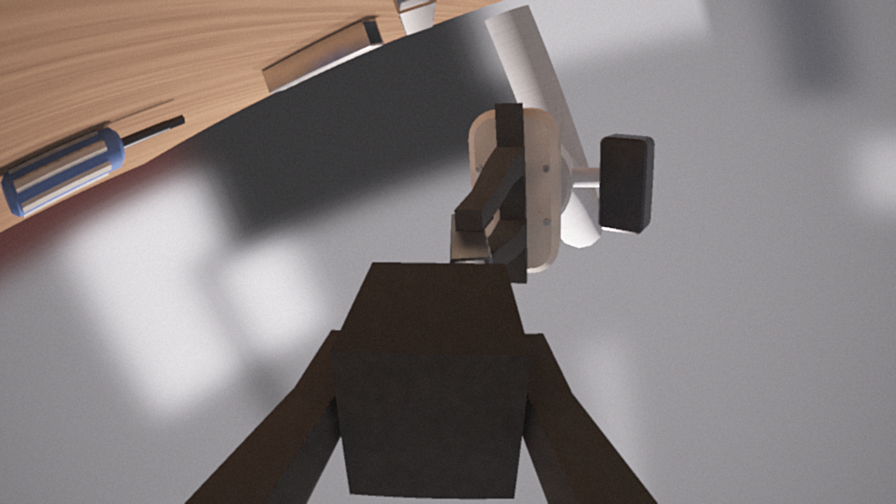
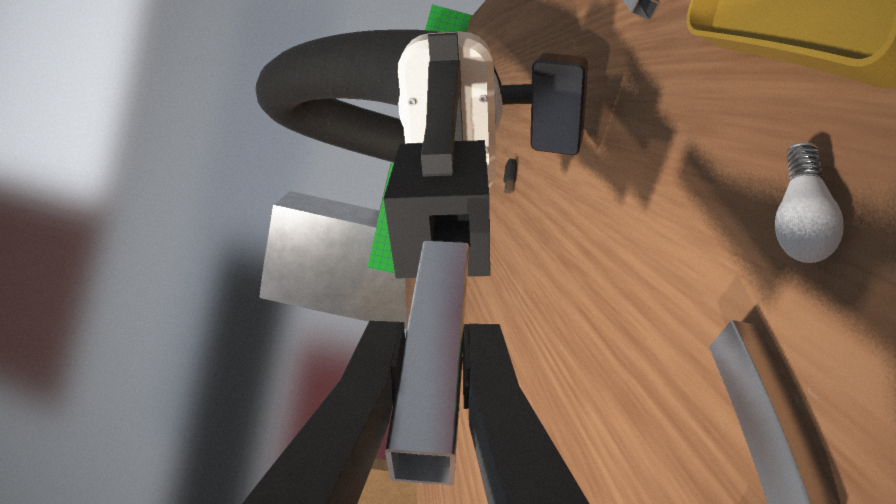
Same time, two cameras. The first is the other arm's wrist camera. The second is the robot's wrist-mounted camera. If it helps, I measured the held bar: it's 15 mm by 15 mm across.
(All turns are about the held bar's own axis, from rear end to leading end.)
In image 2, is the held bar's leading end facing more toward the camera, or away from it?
Away

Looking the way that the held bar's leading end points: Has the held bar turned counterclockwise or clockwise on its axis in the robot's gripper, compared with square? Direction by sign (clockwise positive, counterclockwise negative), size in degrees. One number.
0

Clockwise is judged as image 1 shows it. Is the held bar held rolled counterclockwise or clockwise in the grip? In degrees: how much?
0°
